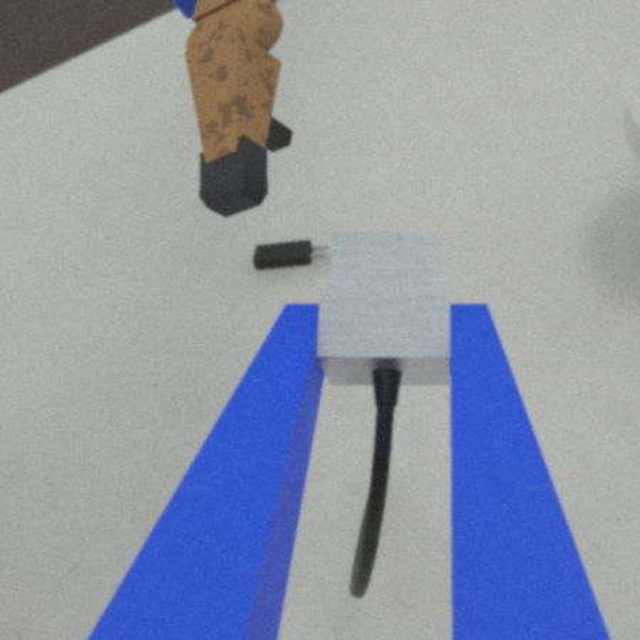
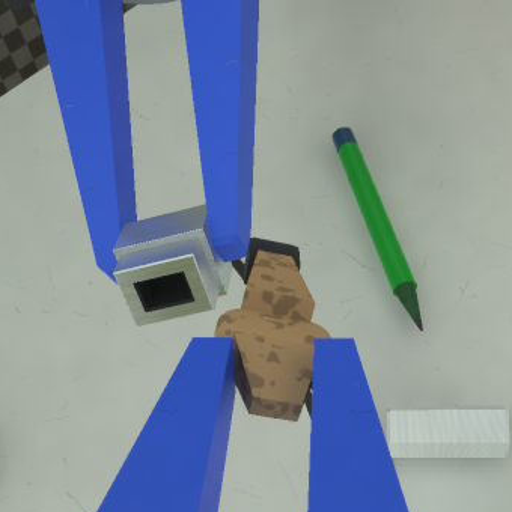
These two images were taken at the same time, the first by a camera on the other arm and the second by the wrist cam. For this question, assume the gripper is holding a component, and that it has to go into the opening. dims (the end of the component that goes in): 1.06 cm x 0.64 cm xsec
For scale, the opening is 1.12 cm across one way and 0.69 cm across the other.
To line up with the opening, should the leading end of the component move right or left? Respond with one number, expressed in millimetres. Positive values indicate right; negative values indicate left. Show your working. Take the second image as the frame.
Leading end at [271, 251], opening at [164, 292]
Gap along the axis ≈ 5.5 mm
Pushed straight in, it lands at [272, 240]
Its miss has a component of 93.7 px right
Scale that way ≈ 4.46 px/mm
Offset = 93.7 / 4.46 = 21.0 mm
So: -21.0
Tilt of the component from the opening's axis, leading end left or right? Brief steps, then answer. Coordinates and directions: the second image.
Leading end at [271, 251]
50 mm back along its center line: [274, 379]
If it were straight, that would be at [253, 384]
The difference has a component of 18.9 px right
At about 5.88 px/mm, that's 18.9 / 5.88 = 3.2 mm
Its rear end leans asin(3.2 / 50) = 4° that way, so its leading end points left
So: left
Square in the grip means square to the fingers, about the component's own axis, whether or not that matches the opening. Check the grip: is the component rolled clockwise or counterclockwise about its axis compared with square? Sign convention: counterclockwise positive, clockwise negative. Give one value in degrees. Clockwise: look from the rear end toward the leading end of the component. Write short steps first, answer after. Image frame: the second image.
Across its leading end, its midline runs from [252, 247] to [290, 255]
Square in the fingers, that would run from [252, 251] to [290, 250]
So it's rolled about 14° clockwise
So: -14
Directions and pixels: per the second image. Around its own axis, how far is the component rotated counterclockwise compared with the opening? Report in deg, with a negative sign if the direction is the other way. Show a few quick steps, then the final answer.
Across its leading end, its midline runs from [252, 247] to [290, 255]
Matched to the opening, that would run from [252, 256] to [289, 246]
So it's rolled about 29° clockwise
So: -29
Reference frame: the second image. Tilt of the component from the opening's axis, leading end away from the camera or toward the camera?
away
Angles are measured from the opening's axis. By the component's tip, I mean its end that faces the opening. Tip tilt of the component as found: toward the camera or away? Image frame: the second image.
As found, the tip is tilted 2° away from the camera.
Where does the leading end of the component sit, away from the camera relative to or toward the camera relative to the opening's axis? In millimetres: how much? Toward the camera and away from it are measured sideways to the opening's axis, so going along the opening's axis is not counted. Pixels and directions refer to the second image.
toward, 19.7 mm
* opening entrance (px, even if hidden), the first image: [389, 249]
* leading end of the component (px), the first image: [233, 206]
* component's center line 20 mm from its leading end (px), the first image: [233, 111]
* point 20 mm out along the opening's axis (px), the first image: [391, 154]
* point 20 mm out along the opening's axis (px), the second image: [149, 338]
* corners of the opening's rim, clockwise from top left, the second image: [136, 284], [181, 274], [192, 299], [146, 310]
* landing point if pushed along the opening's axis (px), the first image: [231, 234]
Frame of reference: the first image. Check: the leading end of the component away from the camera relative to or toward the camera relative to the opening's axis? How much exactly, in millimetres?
toward, 1.6 mm
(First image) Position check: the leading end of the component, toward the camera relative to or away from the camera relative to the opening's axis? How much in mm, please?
toward, 1.6 mm
